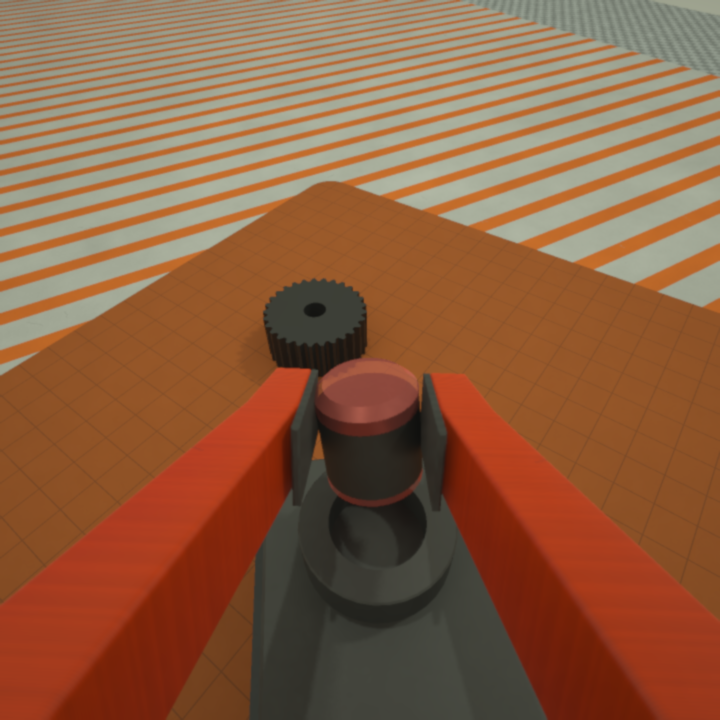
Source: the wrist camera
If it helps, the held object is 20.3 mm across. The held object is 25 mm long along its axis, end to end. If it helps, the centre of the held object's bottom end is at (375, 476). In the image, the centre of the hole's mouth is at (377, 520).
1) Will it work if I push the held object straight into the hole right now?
No. Tilt the held object's back end 5° right and 14° closer to the camera, pivoting on its lower end. Move the held object 5 mm closer to the camera. Then push it straight in.
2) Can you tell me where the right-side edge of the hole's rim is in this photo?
(426, 521)
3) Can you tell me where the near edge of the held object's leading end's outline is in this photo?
(374, 505)
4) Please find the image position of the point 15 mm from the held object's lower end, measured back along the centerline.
(369, 421)
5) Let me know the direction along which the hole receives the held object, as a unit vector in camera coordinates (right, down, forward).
[0.02, 0.69, 0.72]
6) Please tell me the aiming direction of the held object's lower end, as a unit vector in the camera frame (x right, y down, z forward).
[0.10, 0.85, 0.52]
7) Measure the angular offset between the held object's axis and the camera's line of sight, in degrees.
45
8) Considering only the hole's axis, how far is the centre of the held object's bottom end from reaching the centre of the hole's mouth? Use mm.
11 mm
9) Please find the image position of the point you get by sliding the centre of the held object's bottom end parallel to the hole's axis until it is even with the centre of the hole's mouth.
(375, 501)
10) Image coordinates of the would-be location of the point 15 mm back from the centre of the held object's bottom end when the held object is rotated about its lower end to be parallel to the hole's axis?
(375, 435)
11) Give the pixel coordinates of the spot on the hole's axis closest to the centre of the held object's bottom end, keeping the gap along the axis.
(377, 495)
